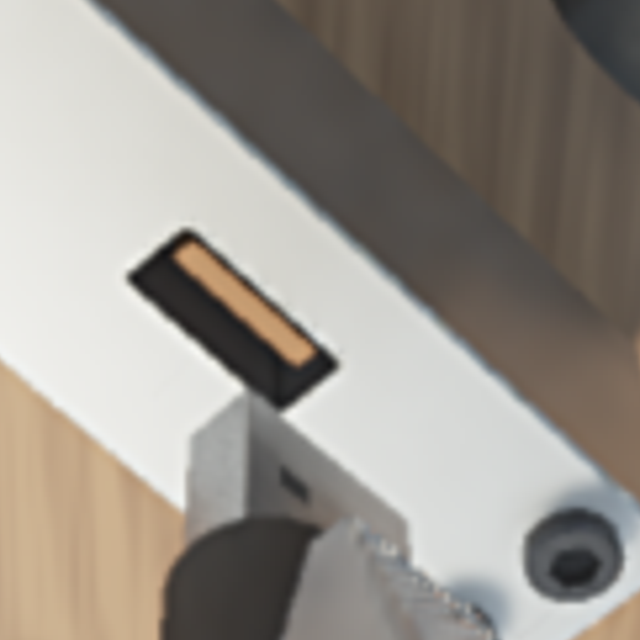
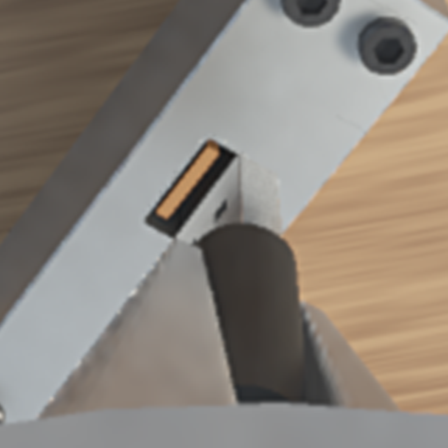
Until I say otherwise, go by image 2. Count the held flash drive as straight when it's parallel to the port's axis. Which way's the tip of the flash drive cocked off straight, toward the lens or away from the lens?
Toward

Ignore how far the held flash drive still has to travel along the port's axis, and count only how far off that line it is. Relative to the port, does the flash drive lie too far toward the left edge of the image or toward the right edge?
It lies too far toward the right edge.

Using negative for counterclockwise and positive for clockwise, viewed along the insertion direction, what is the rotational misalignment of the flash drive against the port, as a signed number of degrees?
-2°

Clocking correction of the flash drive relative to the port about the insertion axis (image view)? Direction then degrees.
CW 2 deg

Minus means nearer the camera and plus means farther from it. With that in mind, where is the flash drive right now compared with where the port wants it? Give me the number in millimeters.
-4 mm
